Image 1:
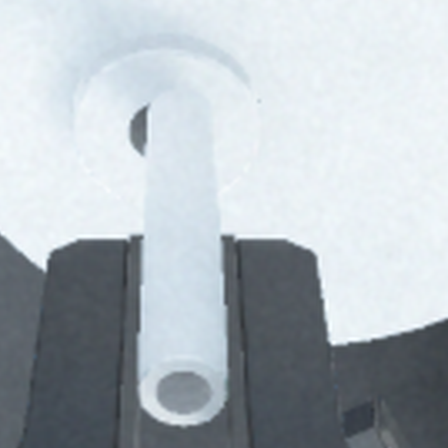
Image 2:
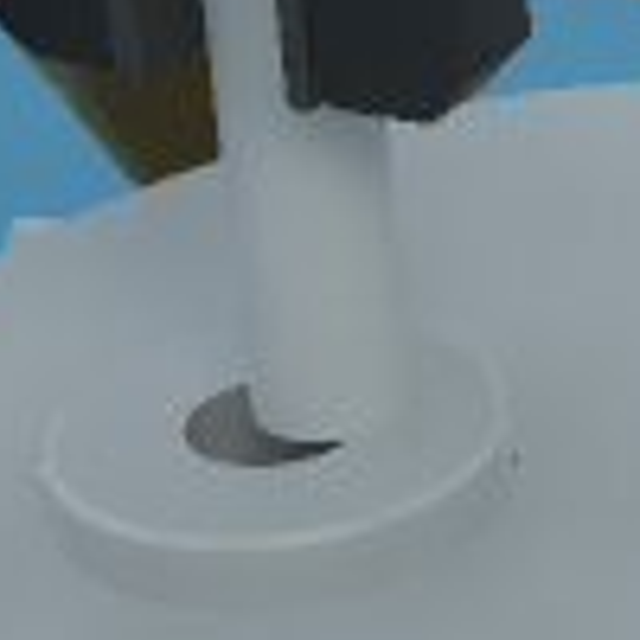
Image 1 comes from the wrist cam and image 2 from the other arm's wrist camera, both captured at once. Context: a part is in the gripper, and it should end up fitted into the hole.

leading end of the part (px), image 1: [181, 116]
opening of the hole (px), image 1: [165, 132]
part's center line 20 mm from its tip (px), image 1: [182, 280]
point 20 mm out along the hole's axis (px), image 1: [163, 298]
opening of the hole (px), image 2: [275, 420]
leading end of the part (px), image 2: [333, 401]
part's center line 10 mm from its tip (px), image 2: [307, 162]
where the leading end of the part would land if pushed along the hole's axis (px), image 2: [334, 405]
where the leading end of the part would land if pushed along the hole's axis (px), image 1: [181, 115]
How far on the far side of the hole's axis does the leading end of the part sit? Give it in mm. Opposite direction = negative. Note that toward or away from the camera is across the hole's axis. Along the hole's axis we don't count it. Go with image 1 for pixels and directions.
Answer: -1.9
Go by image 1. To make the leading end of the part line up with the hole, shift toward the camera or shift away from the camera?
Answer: away
